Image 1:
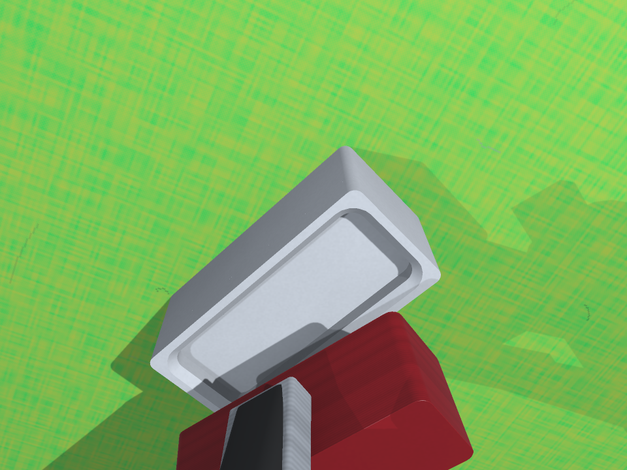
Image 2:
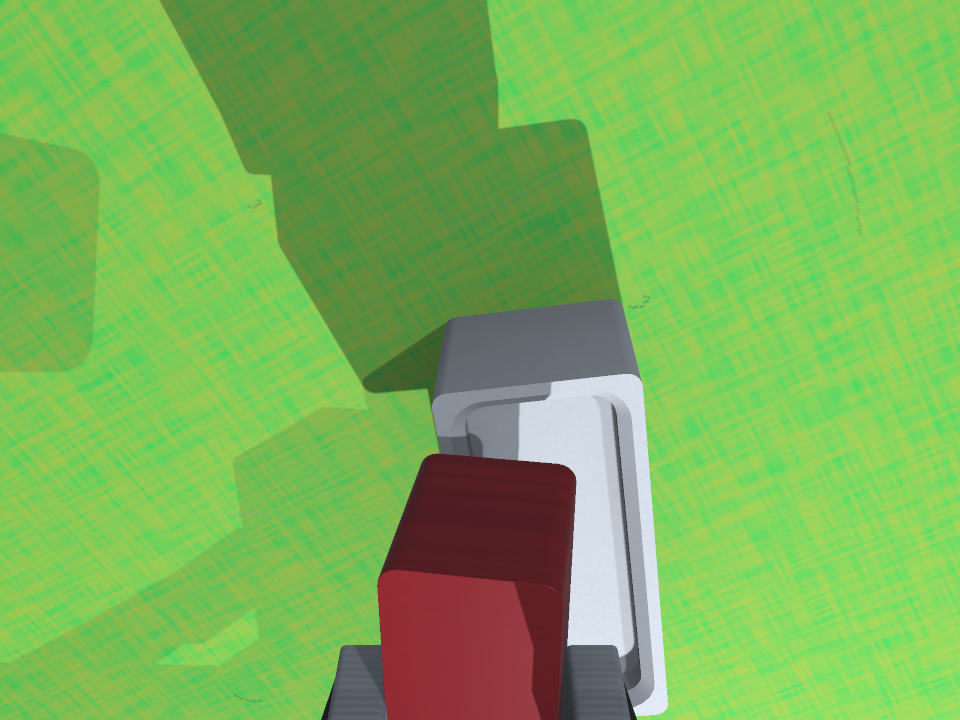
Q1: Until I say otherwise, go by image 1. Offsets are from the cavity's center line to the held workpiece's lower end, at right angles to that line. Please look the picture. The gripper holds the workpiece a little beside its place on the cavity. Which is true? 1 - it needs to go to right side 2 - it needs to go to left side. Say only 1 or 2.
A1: 2
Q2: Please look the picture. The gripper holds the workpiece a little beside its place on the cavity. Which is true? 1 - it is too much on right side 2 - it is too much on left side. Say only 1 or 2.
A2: 1
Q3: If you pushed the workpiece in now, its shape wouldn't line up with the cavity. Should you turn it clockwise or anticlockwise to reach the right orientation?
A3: Turn it anticlockwise.
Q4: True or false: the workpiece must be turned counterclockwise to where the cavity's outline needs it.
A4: True
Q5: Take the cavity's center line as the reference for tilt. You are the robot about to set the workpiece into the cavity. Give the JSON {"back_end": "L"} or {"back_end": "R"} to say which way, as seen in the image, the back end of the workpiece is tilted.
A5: {"back_end": "R"}
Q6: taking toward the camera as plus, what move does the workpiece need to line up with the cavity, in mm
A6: +9.4 mm
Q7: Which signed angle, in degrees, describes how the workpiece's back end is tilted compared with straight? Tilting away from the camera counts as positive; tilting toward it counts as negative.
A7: +5°
